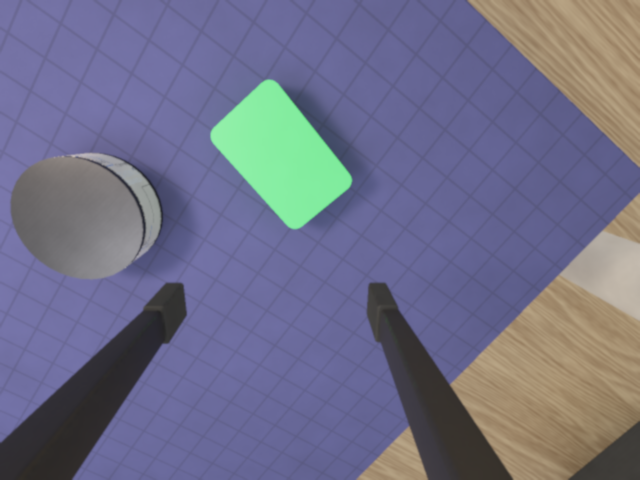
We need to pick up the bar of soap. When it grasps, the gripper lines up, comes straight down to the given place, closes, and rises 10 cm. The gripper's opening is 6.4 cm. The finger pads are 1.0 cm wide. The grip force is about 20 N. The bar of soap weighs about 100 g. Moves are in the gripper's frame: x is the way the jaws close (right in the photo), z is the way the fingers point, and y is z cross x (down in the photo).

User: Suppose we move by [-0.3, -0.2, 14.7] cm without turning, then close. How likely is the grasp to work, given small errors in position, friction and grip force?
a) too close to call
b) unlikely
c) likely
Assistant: b

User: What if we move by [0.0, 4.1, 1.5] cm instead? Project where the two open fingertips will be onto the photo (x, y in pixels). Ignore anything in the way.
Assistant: [207, 368] and [356, 366]

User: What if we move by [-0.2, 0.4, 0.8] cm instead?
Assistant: [189, 299] and [358, 299]

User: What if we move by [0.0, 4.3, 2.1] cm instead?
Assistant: [211, 362] and [353, 361]

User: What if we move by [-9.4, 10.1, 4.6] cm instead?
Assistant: [61, 424] and [178, 422]
